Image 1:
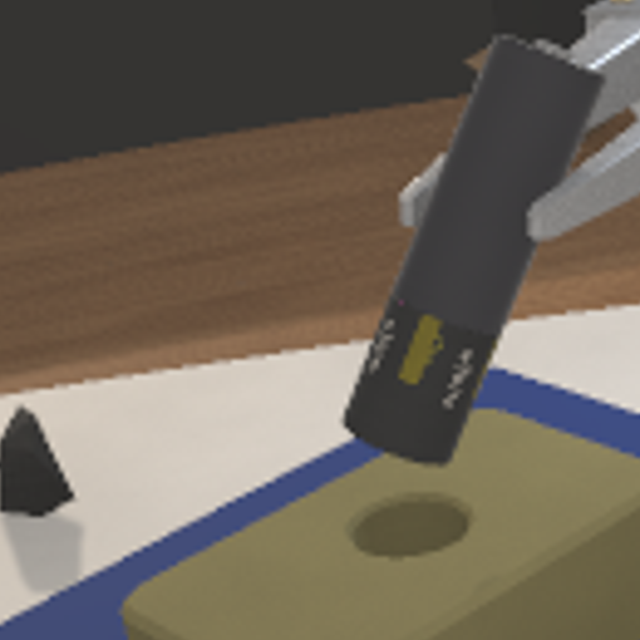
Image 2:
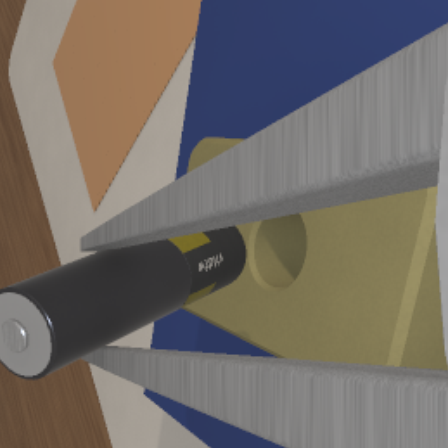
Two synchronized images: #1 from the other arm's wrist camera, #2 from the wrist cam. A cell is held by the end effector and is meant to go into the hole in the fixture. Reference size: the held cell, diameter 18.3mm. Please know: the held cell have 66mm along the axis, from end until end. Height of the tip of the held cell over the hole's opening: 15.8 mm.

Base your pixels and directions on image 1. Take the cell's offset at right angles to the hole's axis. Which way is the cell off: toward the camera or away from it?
Toward the camera, 2.1 mm.
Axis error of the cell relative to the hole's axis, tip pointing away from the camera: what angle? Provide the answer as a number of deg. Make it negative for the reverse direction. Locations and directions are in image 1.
-11
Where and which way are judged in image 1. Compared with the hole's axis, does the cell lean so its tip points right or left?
left
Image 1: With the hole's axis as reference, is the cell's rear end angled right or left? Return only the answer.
right
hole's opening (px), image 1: (409, 524)
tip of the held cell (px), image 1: (395, 443)
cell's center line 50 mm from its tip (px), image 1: (514, 144)
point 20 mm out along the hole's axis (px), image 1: (394, 413)
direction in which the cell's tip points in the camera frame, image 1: [-0.39, 0.90, 0.22]
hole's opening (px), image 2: (275, 247)
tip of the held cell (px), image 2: (209, 250)
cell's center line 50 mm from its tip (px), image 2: (70, 311)
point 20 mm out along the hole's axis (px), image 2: (198, 245)
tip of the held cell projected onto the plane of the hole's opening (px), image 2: (270, 251)
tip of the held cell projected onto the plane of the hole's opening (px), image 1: (407, 530)
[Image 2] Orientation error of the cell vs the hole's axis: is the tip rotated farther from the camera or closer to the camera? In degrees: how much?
farther, 27°
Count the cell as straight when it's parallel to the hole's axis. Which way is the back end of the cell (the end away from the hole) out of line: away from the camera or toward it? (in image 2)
Toward it
